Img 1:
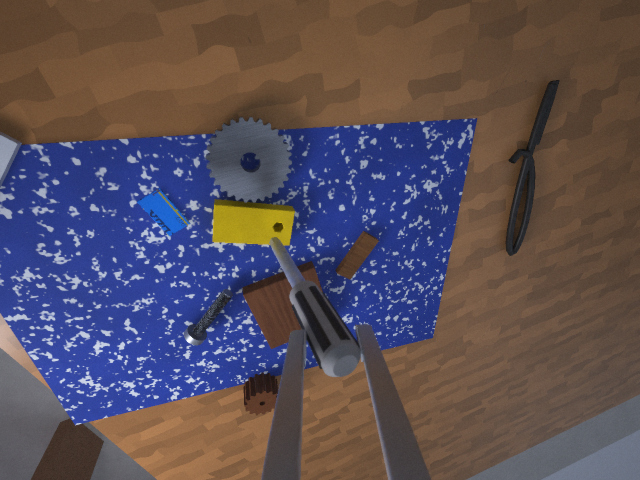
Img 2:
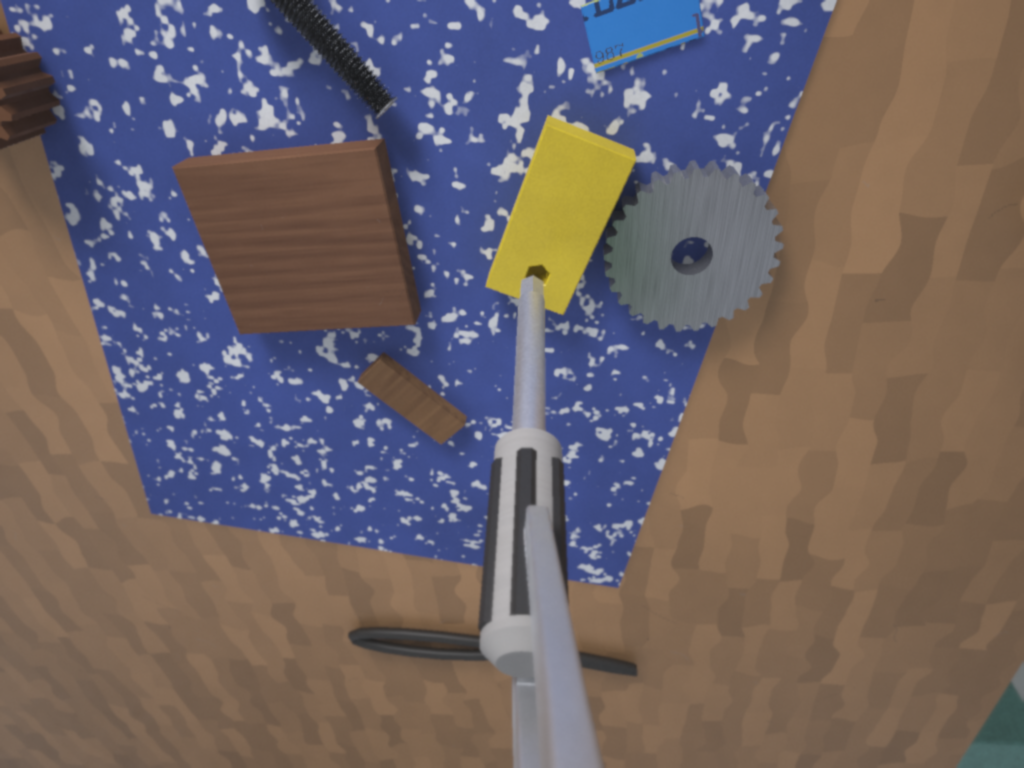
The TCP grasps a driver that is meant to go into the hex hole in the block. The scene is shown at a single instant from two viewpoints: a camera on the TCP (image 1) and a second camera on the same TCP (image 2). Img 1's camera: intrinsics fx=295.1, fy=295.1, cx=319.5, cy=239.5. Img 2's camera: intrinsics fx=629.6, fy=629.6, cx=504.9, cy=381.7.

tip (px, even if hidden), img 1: [274, 241]
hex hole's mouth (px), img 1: [278, 227]
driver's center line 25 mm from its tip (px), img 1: [282, 255]
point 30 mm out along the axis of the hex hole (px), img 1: [284, 244]
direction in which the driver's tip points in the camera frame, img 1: [-0.34, -0.37, 0.87]
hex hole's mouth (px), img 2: [537, 276]
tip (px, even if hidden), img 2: [532, 285]
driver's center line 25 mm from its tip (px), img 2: [531, 330]
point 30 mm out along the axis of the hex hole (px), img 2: [532, 316]
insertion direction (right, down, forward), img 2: [0.09, -0.57, 0.82]
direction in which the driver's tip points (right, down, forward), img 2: [0.04, -0.65, 0.76]
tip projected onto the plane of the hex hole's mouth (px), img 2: [535, 259]
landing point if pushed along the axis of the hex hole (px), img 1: [271, 230]
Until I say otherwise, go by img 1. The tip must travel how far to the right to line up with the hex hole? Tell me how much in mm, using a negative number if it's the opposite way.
6
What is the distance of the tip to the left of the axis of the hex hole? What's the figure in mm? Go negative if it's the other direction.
6
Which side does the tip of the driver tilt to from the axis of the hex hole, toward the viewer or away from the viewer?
away
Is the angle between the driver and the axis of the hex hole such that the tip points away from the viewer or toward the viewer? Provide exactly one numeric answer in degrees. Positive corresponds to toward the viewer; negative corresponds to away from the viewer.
-2
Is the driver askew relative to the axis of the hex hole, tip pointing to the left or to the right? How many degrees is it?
6 degrees left
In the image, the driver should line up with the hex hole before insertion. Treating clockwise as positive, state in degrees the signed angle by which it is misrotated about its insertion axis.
-15°
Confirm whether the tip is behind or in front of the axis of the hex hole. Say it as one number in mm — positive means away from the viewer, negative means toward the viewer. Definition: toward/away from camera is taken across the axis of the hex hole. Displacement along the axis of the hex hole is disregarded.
1
